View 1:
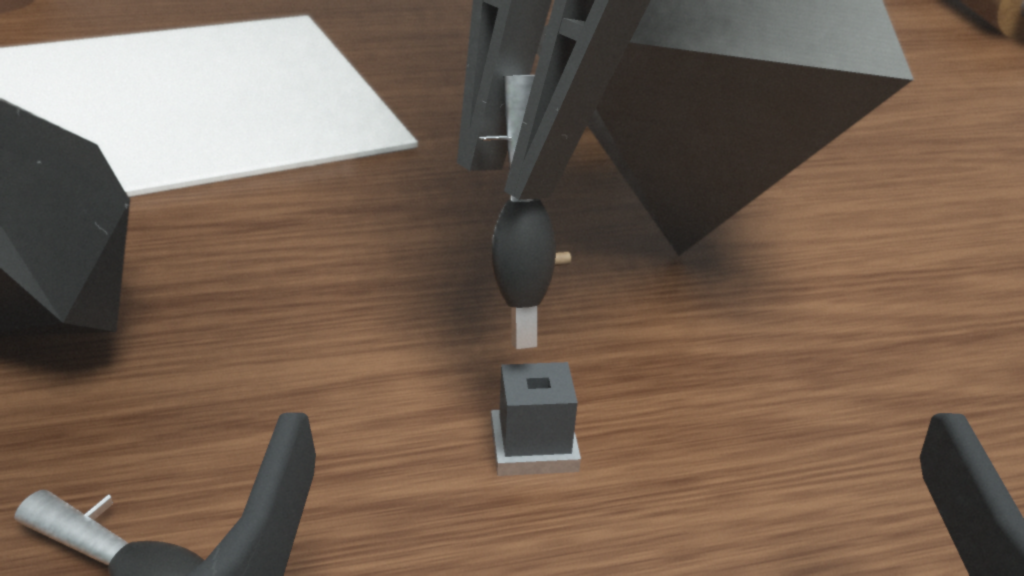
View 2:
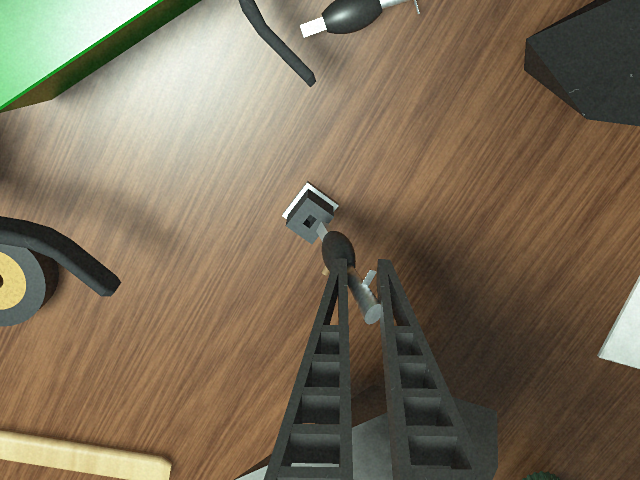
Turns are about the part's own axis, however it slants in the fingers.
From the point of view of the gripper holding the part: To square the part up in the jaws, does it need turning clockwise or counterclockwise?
Counterclockwise
